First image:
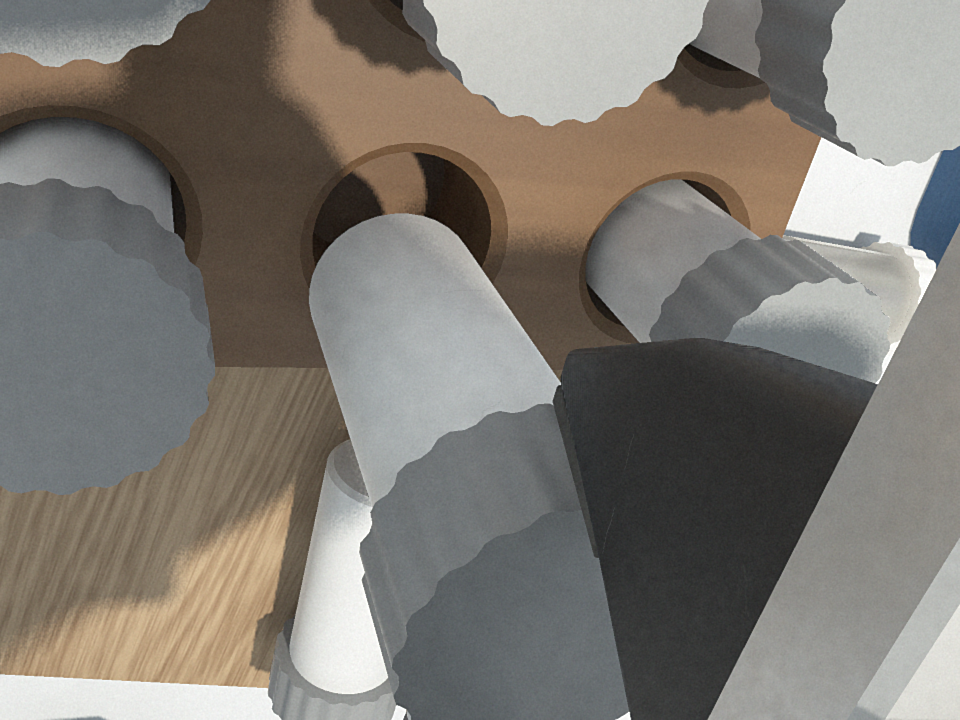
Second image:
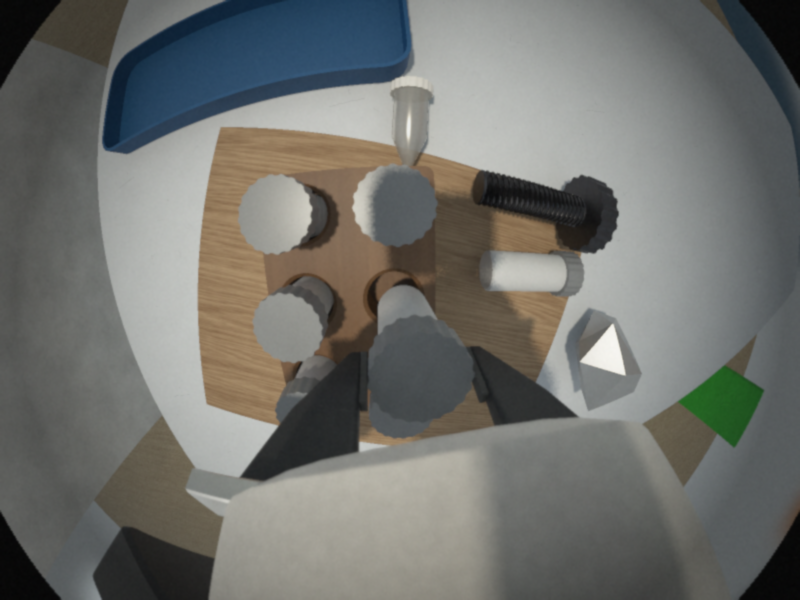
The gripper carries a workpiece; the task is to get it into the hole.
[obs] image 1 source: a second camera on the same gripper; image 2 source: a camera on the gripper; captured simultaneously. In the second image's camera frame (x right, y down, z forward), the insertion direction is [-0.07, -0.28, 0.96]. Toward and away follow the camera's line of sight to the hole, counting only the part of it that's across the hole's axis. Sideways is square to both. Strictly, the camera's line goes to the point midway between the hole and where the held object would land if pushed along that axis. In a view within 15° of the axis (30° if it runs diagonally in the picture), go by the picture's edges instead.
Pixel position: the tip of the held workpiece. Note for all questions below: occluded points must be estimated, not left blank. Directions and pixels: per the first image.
[392, 289]
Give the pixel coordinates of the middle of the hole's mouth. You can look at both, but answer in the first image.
[407, 246]
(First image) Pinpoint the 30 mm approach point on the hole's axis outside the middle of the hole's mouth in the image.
[468, 352]
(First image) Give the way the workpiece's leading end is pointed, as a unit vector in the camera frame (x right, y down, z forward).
[-0.30, -0.52, 0.80]
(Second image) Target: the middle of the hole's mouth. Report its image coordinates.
[393, 299]
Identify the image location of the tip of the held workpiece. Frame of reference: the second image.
[402, 309]
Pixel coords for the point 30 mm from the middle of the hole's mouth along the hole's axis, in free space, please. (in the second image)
[398, 320]
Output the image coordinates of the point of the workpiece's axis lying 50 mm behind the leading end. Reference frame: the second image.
[416, 358]
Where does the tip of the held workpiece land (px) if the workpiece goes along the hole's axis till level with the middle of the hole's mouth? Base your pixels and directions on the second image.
[401, 304]
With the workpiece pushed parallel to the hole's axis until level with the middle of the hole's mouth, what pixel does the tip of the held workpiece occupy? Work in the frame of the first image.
[382, 268]
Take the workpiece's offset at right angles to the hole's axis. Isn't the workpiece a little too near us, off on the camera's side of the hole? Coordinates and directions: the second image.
No
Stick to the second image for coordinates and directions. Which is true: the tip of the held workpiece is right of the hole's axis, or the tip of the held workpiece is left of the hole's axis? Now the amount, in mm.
Right, 3 mm
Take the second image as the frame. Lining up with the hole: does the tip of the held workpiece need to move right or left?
Left
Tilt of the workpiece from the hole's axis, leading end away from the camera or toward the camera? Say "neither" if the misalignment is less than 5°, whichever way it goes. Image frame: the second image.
neither
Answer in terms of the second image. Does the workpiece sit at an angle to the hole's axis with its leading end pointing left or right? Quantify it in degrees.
0°
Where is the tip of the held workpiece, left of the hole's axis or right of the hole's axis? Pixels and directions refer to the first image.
Left
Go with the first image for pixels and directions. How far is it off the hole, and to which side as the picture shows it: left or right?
5 mm to the left
